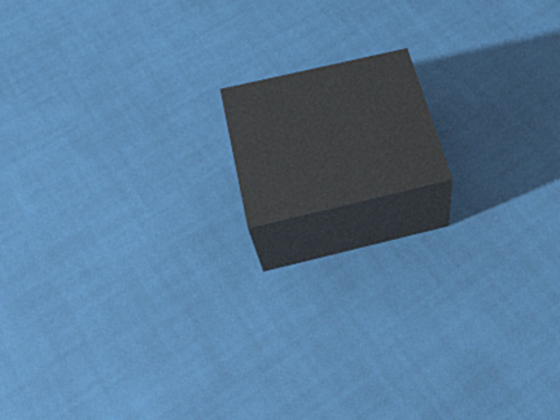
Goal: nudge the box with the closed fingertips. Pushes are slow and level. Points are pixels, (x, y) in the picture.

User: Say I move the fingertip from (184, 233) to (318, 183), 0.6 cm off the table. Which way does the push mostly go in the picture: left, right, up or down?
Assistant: right

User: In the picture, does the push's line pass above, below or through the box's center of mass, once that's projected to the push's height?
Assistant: Through it

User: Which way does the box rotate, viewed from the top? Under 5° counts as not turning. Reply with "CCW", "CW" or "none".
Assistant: none
